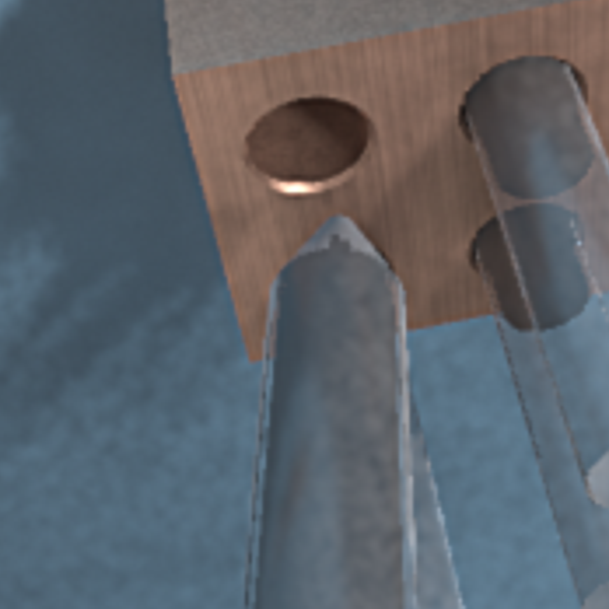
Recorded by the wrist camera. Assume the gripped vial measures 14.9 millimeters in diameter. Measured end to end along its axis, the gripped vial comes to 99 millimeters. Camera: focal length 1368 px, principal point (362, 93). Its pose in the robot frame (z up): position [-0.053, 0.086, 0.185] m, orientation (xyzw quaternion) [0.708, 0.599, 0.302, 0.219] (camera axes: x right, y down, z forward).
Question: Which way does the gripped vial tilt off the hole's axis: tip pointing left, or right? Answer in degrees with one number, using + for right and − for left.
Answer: 8

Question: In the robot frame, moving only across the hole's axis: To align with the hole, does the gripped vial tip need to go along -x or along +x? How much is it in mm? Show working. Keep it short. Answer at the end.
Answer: Move right ≈ -1.5 mm, along [-0.02, 1.00, 0.00]
Move to the far side ≈ 3.7 mm, along [1.00, 0.02, 0.00]
x: -1.5 × -0.02 + 3.7 × 1.0 = 3.7 mm
=> 3.7 mm +x

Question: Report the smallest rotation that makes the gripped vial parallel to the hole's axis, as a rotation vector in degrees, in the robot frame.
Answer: [-8, 13, 0]

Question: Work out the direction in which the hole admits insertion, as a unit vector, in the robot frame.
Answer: [0.00, 0.00, -1.00]

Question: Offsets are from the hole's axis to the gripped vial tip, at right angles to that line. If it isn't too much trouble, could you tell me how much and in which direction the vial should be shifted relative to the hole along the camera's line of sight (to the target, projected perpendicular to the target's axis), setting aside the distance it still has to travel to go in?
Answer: 3.7 mm away from the camera

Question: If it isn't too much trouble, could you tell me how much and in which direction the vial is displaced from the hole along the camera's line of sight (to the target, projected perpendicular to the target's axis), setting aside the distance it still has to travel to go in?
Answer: 3.7 mm toward the camera

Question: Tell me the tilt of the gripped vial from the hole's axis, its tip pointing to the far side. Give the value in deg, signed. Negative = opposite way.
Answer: 13

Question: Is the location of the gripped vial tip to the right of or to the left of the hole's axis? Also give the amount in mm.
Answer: 1.5 mm right

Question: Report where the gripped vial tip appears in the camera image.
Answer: (338, 228)

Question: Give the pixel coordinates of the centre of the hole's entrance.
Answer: (310, 146)

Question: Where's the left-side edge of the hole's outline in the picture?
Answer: (250, 158)

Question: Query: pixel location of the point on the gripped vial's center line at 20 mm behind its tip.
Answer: (335, 342)

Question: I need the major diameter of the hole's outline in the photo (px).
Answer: 122

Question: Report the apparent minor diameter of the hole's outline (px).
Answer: 85

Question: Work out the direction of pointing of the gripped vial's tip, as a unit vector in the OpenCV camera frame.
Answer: [0.00, -0.52, 0.86]

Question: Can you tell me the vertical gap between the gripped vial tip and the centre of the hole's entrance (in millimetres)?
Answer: 17.9

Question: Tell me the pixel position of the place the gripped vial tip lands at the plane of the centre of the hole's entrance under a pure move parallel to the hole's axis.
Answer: (317, 123)

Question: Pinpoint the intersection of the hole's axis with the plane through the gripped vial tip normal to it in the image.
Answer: (330, 250)
